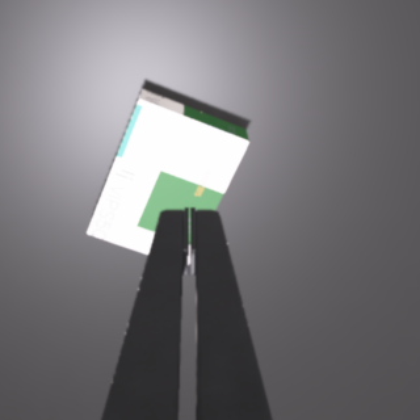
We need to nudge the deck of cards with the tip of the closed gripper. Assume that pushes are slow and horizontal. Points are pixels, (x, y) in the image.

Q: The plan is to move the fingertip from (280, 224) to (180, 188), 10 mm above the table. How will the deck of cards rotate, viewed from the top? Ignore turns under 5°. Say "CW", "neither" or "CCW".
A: neither
